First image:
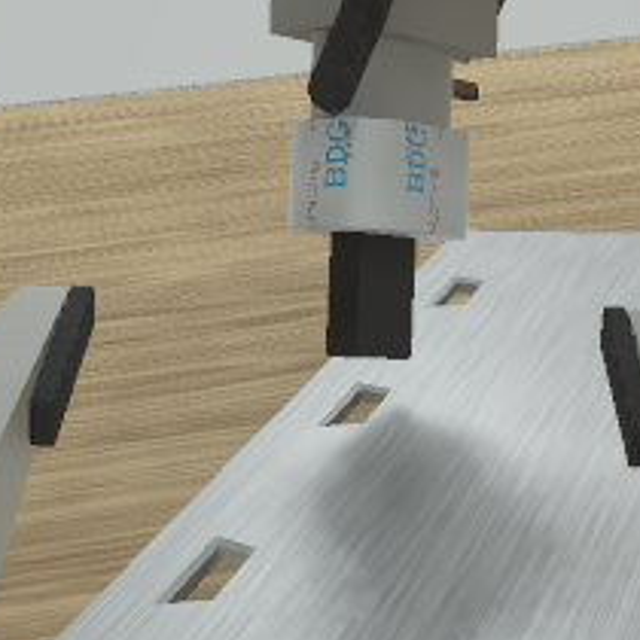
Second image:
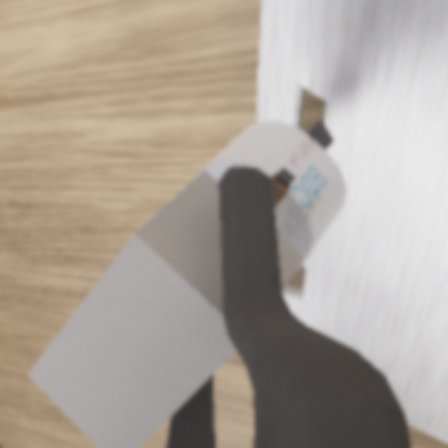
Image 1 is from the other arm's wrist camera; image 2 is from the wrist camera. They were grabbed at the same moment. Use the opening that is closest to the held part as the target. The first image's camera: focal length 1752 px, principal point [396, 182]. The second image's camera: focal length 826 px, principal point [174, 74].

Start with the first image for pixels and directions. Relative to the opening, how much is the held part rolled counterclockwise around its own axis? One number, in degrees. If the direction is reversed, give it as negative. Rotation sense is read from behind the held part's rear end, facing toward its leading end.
-24
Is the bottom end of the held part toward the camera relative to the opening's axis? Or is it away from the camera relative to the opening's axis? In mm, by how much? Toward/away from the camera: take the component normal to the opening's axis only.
toward, 1.0 mm
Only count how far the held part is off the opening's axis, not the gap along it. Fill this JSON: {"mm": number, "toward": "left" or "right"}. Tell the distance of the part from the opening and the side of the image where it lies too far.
{"mm": 3.0, "toward": "right"}
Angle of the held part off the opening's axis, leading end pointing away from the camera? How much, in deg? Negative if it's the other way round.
-19
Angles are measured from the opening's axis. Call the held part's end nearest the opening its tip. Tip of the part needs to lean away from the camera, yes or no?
Yes
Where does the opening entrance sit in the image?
[357, 404]
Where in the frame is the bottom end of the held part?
[372, 358]
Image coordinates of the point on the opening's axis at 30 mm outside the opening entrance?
[342, 226]
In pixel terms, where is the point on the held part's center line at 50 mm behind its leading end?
[385, 50]
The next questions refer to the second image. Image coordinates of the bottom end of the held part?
[308, 152]
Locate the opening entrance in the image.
[309, 122]
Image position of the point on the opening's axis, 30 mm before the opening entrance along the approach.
[245, 225]
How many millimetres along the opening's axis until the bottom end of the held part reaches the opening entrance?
8.1 mm
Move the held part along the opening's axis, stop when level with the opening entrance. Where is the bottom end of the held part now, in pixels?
[323, 126]
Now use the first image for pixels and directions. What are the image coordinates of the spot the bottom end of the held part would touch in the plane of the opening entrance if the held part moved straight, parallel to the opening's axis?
[376, 405]
